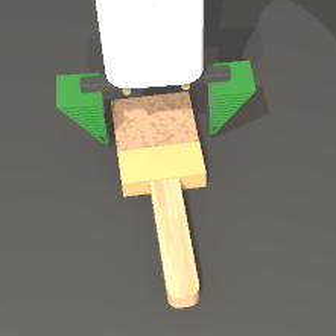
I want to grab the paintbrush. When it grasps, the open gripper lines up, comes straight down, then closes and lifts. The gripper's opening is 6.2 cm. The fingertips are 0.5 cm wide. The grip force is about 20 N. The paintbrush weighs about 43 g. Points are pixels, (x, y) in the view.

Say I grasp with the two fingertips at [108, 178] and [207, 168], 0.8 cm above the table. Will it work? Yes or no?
Yes
